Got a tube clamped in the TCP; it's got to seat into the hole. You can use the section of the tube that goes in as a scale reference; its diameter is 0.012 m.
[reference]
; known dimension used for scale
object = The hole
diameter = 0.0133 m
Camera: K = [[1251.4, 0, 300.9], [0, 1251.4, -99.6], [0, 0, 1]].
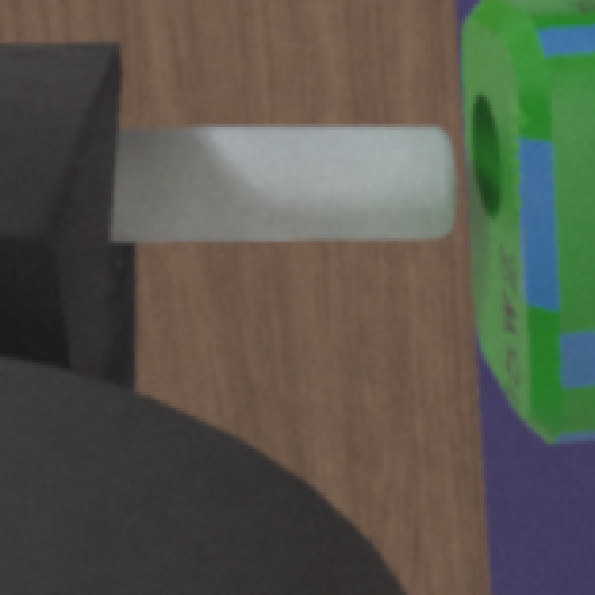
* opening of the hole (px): [486, 156]
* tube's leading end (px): [445, 181]
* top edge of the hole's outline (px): [479, 93]
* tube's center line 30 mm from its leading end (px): [171, 183]
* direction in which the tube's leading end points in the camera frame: [1.00, 0.01, 0.07]
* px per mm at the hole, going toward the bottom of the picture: 9.6
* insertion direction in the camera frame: [0.99, -0.06, 0.09]
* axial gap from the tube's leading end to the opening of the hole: 0.36 cm
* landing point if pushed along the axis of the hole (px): [478, 179]
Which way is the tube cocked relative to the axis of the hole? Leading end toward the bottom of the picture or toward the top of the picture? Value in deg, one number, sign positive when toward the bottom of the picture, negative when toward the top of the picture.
+4
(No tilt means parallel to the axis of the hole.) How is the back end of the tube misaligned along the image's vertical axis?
Tilted up
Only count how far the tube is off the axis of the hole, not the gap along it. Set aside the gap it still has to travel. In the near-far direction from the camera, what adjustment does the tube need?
Move it nearer the camera.
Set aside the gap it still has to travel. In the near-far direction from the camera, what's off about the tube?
It's too far from the camera.
